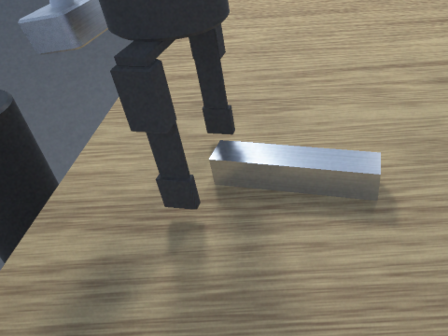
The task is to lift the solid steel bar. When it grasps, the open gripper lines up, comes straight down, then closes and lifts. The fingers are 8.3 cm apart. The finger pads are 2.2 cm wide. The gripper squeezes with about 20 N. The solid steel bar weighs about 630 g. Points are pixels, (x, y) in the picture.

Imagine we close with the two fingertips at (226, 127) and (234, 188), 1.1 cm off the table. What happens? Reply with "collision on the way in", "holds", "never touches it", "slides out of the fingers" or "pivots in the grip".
pivots in the grip
